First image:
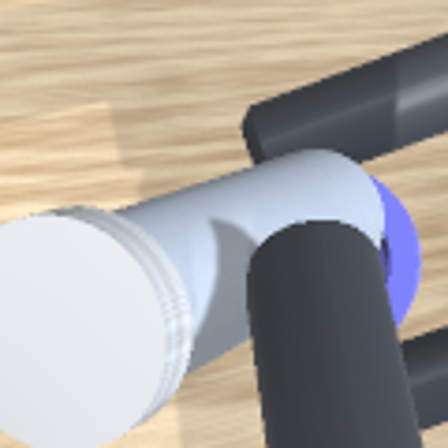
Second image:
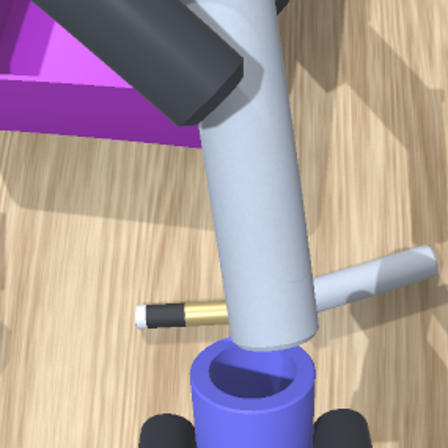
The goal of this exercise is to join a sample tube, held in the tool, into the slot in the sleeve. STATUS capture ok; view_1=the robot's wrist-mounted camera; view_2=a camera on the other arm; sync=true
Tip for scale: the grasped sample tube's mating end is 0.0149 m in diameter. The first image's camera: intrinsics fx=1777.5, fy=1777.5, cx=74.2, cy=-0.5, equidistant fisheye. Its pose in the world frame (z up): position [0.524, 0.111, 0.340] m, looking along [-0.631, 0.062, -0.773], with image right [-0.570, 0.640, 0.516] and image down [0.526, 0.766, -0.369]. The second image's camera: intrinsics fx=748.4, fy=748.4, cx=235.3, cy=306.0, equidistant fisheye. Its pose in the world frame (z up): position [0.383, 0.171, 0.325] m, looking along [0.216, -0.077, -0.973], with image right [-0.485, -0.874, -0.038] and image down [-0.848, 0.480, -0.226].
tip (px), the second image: [275, 337]
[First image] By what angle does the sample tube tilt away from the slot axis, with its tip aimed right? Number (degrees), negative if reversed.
+16
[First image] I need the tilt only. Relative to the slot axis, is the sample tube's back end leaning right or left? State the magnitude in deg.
left, 16°
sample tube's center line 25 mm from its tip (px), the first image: [239, 253]
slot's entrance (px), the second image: [252, 369]
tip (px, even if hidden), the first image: [319, 217]
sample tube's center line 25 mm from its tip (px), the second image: [255, 191]
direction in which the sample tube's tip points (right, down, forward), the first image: [0.43, -0.02, 0.90]
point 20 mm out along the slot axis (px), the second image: [249, 273]
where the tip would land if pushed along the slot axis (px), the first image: [321, 223]
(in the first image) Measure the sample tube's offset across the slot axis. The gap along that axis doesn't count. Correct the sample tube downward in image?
Yes
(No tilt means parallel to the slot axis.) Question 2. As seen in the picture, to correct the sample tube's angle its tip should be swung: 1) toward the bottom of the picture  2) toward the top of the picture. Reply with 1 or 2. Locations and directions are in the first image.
1
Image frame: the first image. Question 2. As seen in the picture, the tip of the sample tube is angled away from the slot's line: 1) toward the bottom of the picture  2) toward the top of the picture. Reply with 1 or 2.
2
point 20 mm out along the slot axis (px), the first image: [314, 250]
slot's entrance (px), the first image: [320, 262]
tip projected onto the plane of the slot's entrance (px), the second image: [275, 374]
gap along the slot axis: 8.1 mm
